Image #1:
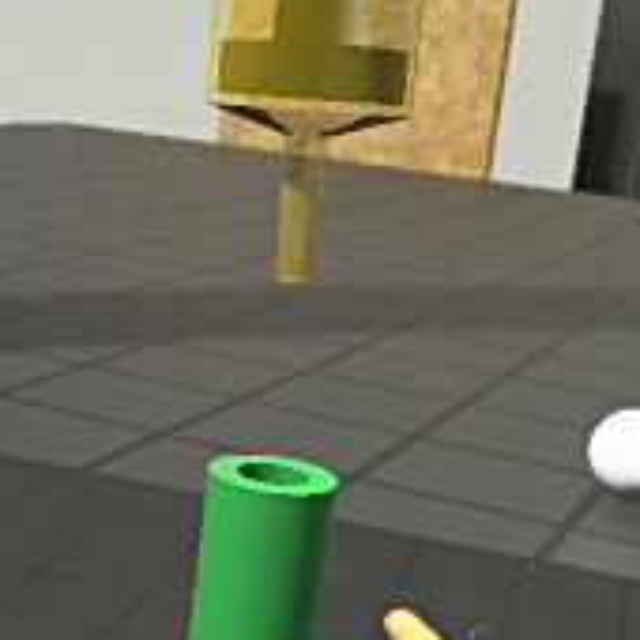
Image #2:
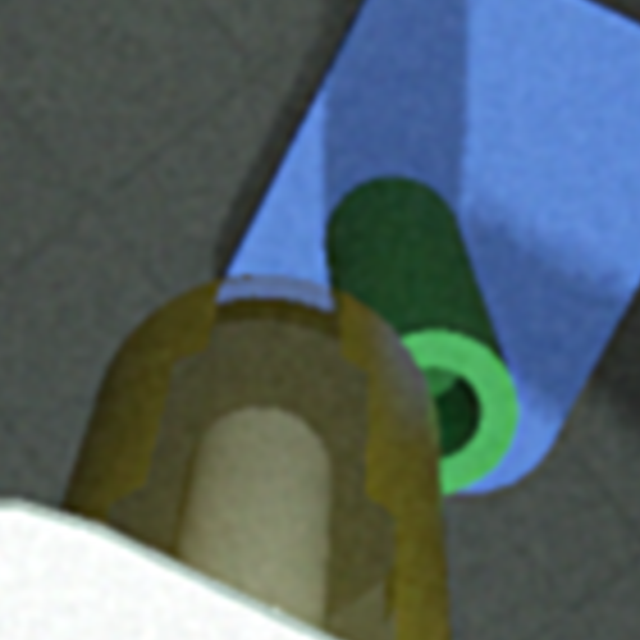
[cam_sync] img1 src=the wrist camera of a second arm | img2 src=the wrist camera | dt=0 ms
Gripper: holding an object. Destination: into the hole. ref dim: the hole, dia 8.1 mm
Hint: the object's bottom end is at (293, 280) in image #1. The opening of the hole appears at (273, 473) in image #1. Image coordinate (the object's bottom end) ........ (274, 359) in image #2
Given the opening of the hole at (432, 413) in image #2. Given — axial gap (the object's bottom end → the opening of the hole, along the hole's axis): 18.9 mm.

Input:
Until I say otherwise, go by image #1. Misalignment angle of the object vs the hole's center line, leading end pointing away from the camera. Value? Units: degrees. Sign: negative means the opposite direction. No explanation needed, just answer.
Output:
-3
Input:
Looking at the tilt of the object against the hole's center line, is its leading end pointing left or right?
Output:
Right
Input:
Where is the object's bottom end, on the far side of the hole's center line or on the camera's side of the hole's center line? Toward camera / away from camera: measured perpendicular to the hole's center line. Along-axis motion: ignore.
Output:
Far side
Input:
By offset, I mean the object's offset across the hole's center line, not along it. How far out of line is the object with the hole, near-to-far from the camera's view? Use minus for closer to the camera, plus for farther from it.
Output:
+17.0 mm
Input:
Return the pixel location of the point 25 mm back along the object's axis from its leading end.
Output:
(312, 65)
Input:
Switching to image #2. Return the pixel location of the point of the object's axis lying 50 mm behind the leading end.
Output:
(243, 604)
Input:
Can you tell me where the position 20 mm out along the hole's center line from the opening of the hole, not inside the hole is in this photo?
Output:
(452, 494)
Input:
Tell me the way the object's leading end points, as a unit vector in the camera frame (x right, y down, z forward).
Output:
[0.07, -0.24, 0.97]
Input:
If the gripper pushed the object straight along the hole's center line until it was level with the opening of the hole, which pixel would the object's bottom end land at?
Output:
(270, 292)
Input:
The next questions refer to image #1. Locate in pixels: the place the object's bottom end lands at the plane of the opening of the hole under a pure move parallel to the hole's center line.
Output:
(273, 434)
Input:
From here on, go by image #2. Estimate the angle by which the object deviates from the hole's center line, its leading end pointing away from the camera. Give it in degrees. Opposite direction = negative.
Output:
1
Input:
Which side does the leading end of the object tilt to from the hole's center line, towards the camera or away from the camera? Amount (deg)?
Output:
Away, 1°
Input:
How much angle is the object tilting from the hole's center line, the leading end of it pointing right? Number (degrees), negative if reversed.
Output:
3
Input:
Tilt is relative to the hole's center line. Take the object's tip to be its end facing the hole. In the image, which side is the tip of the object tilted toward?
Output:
Right
